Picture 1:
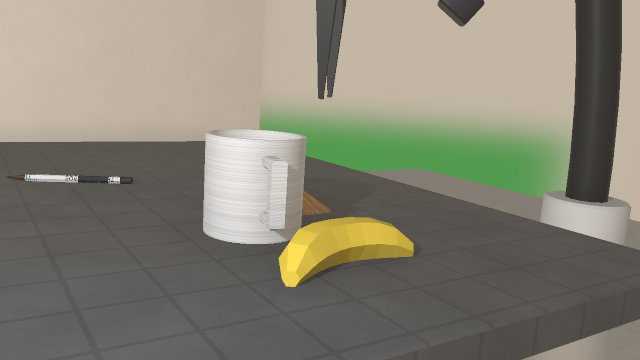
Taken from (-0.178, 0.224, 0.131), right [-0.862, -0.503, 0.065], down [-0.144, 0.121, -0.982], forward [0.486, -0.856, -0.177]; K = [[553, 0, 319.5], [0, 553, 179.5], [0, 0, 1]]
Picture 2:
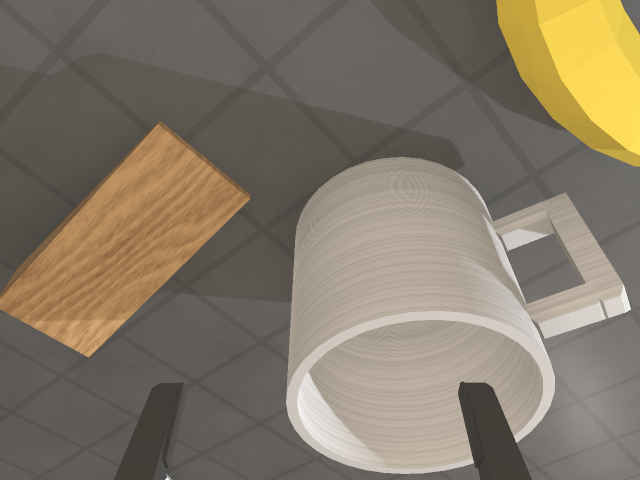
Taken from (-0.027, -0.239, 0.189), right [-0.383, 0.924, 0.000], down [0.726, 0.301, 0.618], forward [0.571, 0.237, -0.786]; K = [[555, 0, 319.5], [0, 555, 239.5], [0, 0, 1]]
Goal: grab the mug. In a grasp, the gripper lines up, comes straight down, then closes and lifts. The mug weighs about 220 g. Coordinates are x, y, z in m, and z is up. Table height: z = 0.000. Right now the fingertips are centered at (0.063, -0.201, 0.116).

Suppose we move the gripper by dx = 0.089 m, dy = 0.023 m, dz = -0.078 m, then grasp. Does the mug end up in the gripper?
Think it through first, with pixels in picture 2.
Open fingertips: (223, 369) and (360, 368)
Their height above the table: 0.038 m
Way in: a finger hits the mug at (369, 466).
Answer: No

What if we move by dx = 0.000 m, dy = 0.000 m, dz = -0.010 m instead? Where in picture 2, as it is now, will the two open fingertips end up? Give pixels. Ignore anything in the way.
(194, 350) and (451, 349)

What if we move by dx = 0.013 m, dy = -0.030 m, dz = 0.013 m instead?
(4, 445) and (302, 445)

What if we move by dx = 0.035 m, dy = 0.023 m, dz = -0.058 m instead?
(259, 322) and (429, 322)

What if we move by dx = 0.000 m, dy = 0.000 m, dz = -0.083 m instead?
(233, 179) and (409, 178)
